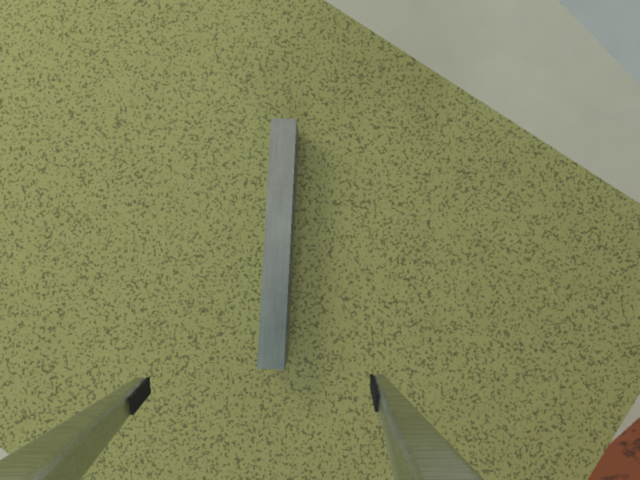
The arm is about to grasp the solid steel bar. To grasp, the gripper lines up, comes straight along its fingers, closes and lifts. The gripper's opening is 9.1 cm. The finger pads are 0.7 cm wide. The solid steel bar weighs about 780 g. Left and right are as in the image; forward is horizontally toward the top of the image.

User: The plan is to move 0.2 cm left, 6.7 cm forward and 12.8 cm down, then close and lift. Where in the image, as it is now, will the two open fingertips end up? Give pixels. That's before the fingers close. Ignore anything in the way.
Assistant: (226, 249) and (347, 247)

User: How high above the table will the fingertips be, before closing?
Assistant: 1.5 cm

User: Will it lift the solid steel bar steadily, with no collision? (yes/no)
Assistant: yes

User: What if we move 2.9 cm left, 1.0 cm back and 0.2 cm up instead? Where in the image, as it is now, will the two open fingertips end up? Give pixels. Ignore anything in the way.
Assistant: (78, 410) and (300, 407)

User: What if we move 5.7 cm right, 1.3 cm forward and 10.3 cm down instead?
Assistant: (302, 326) and (437, 324)

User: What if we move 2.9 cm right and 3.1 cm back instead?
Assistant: (218, 464) and (443, 461)

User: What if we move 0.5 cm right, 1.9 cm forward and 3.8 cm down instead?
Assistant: (194, 328) and (371, 325)

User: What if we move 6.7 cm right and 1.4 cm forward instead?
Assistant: (313, 351) and (533, 348)

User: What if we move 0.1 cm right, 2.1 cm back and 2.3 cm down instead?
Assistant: (172, 419) and (367, 417)

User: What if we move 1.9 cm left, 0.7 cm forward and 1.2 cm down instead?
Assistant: (121, 360) and (324, 357)

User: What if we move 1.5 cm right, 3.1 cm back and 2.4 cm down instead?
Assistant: (201, 439) and (396, 437)
